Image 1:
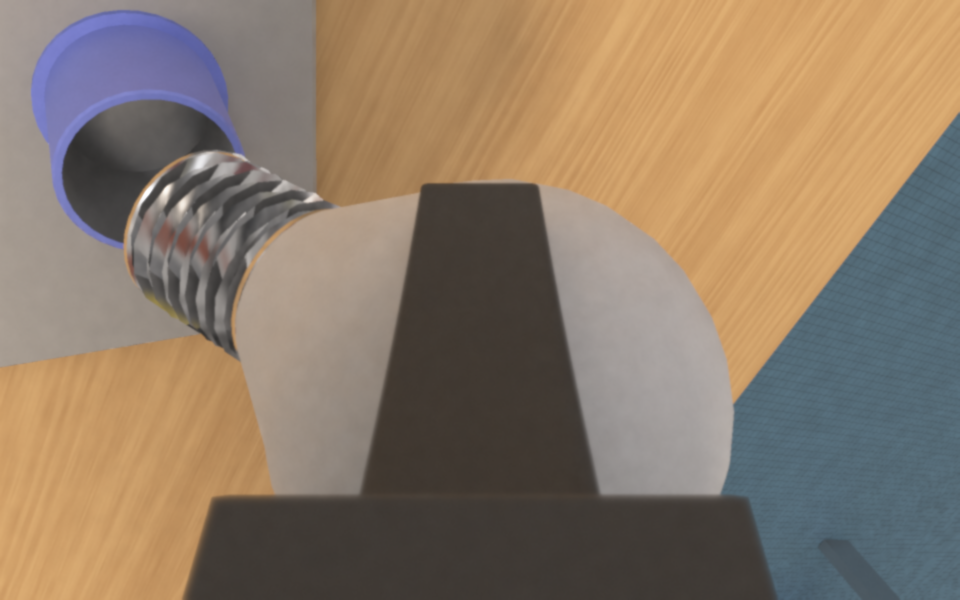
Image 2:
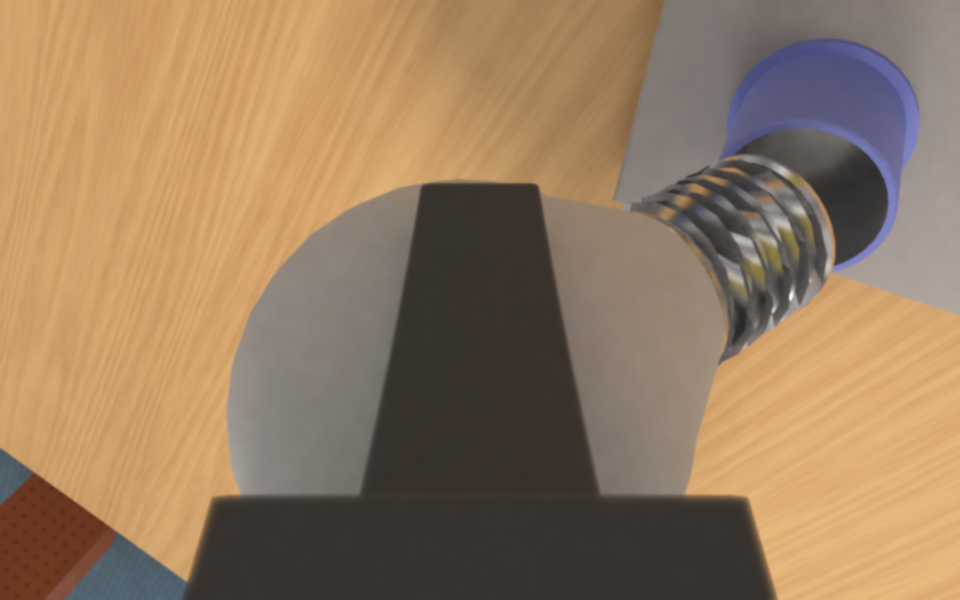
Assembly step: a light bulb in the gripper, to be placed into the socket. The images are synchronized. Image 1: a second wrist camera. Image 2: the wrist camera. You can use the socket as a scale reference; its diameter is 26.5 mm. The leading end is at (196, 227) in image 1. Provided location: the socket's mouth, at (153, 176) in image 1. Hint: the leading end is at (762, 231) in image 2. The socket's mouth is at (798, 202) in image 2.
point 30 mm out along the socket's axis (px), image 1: (182, 285)
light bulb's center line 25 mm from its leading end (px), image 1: (308, 295)
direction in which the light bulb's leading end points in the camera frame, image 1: [-0.77, -0.41, 0.49]
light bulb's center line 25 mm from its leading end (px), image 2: (651, 297)
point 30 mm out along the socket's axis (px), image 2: (769, 312)
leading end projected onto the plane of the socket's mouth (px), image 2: (776, 186)
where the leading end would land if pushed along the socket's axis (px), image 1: (182, 182)

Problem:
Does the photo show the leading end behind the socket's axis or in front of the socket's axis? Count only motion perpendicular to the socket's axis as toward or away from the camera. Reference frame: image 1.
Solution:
behind

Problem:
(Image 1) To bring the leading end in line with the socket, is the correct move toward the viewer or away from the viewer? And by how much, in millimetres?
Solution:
2 mm toward

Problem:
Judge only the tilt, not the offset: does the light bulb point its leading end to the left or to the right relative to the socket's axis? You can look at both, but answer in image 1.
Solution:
left

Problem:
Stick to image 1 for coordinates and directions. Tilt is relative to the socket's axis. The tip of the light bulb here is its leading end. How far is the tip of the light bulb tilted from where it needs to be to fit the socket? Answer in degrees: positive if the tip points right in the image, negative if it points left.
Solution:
-27°

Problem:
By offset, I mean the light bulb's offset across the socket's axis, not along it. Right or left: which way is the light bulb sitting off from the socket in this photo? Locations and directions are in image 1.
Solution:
right

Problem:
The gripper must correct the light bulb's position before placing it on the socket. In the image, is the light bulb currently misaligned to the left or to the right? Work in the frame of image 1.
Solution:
To the right

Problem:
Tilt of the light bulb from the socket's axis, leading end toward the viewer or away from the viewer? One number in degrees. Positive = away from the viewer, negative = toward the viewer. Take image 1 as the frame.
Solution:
-1

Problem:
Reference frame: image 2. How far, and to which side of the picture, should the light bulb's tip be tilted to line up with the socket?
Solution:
27° to the left

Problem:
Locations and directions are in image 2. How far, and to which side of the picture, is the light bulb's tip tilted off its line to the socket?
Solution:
27° to the right

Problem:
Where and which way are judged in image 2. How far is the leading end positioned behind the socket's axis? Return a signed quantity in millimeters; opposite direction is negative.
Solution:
-2

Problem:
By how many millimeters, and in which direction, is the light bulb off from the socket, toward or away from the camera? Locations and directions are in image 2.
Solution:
2 mm toward the camera
